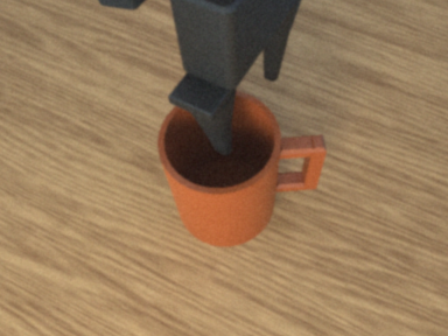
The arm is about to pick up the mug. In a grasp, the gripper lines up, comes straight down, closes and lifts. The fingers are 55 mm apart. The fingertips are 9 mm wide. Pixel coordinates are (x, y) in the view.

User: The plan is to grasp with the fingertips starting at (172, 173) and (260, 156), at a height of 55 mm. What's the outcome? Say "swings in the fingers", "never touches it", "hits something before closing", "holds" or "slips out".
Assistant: hits something before closing
